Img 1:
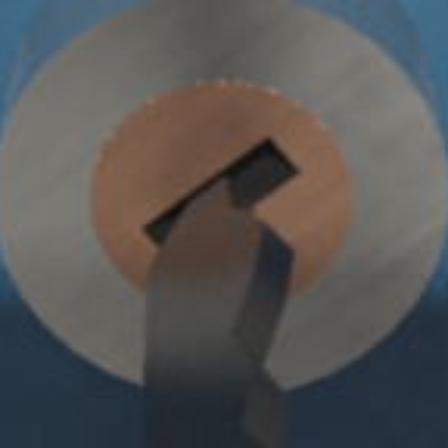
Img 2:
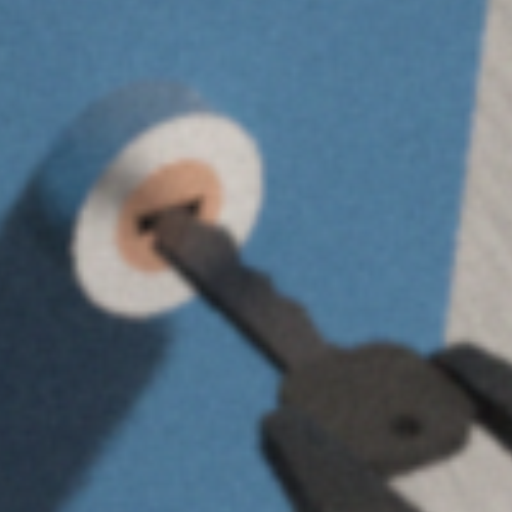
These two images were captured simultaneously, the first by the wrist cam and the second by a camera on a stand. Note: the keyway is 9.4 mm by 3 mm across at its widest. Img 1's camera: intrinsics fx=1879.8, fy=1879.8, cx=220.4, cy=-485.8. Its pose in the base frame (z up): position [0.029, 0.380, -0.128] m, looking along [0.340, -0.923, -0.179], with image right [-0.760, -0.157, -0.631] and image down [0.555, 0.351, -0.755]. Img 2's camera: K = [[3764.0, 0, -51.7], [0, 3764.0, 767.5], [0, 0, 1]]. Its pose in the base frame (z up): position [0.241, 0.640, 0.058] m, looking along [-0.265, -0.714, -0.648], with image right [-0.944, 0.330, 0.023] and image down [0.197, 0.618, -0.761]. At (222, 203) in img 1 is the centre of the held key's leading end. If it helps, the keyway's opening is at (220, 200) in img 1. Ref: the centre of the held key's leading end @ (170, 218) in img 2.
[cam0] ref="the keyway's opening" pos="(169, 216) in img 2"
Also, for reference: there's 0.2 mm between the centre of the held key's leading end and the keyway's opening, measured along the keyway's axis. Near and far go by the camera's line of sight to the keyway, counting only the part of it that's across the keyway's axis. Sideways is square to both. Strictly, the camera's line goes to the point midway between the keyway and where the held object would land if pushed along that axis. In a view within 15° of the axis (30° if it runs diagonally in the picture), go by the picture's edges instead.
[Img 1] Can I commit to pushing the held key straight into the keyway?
No. Tilt the held key's back end 2° to the near side, pivoting on its leading end. Then guide it straight in.
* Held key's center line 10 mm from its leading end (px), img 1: (225, 324)
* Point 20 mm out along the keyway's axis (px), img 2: (266, 299)
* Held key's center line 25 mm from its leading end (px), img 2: (289, 331)
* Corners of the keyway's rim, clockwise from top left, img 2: (136, 215), (203, 195), (202, 217), (135, 237)
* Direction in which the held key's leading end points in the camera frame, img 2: [-0.50, -0.60, 0.62]
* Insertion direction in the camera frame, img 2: [-0.51, -0.57, 0.65]
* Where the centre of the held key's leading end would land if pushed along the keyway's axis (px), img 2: (169, 217)
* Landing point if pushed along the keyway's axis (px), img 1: (222, 201)
